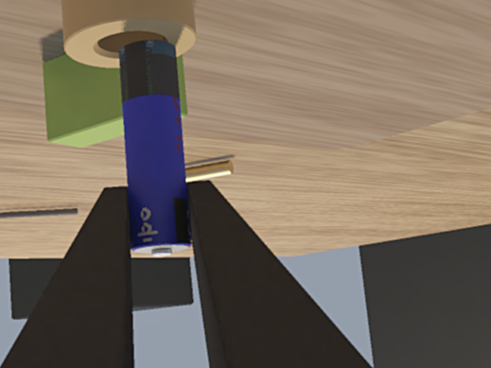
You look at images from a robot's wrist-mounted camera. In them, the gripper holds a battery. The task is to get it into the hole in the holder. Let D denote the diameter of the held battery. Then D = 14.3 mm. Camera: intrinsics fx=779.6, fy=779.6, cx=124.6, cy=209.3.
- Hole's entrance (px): (130, 45)
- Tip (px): (147, 50)
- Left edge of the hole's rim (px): (97, 48)
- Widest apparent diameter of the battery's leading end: 57 px
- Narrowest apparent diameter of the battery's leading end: 22 px
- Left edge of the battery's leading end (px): (118, 52)
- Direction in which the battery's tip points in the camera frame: [-0.06, -0.98, 0.19]
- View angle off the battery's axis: 68°
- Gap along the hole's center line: 0.3 mm
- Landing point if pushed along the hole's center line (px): (147, 48)
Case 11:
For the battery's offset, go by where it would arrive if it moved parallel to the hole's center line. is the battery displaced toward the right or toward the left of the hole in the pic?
toward the right
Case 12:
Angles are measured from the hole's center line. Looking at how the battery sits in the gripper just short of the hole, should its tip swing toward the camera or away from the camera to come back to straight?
Its tip should swing 2° toward the camera.
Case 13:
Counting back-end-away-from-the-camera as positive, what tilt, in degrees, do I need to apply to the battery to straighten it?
2 degrees
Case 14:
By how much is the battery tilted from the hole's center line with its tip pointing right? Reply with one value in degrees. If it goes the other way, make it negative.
1
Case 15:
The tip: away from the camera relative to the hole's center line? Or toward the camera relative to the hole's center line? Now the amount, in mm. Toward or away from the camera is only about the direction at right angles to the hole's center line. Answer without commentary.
3.2 mm away
